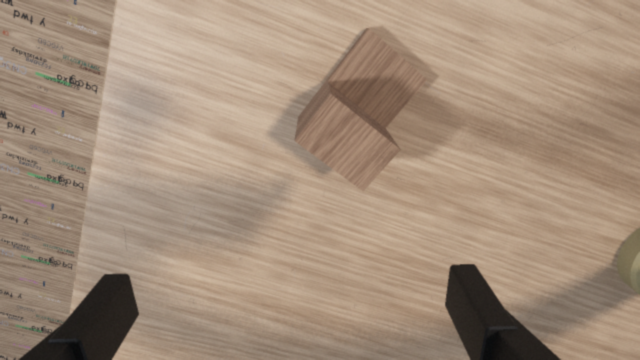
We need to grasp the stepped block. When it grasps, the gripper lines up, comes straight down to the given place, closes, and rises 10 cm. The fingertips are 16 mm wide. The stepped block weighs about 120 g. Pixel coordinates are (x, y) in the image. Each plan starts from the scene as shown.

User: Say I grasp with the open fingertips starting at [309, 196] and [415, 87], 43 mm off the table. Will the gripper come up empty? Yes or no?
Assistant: No

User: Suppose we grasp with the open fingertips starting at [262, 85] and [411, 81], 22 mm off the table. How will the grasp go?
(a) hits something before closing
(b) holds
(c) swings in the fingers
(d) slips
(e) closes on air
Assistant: d

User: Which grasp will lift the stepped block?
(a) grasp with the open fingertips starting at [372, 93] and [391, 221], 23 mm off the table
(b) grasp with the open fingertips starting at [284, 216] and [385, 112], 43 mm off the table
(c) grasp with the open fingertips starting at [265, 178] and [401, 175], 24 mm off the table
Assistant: (b)

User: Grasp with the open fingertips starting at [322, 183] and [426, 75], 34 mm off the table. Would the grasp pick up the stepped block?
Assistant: Yes

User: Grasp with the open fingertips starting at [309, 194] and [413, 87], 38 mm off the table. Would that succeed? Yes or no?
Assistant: Yes

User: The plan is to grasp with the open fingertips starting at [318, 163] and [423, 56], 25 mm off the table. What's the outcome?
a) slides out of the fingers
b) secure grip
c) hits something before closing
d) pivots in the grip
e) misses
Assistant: b

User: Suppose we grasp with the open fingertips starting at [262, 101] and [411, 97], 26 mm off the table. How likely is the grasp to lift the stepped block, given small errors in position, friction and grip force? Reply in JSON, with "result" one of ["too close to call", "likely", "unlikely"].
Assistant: {"result": "unlikely"}

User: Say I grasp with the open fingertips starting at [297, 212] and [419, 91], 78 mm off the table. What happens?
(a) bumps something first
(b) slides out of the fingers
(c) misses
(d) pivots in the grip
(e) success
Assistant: c

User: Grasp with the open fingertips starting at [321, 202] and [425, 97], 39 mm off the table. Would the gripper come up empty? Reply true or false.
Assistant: false
